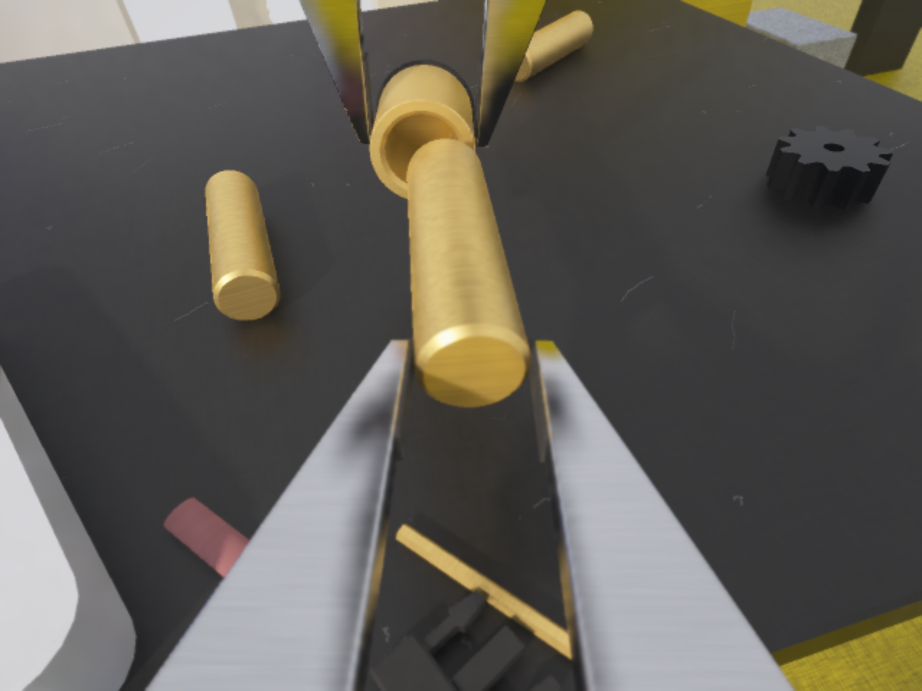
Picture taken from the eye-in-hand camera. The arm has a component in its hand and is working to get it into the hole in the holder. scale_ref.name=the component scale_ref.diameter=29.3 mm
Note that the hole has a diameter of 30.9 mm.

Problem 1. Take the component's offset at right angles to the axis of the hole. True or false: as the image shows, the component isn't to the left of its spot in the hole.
True
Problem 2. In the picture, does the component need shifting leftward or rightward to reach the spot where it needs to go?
It needs shifting leftward.
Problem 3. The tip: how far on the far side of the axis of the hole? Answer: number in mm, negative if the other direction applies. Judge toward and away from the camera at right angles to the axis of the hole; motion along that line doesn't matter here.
2
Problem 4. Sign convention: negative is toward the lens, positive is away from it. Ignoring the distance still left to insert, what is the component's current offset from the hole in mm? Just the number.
2
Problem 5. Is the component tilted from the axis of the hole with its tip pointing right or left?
left
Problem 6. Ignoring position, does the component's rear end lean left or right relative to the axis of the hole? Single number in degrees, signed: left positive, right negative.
-4
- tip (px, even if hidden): (444, 173)
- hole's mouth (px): (422, 154)
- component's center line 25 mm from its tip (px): (449, 205)
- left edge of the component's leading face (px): (412, 172)
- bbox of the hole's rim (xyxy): [384, 116, 460, 189]
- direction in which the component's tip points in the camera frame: [-0.09, -0.68, 0.72]
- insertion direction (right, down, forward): [-0.02, -0.68, 0.73]
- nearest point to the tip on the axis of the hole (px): (421, 168)
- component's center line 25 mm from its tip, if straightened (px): (444, 205)
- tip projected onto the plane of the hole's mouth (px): (444, 159)
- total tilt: 4°
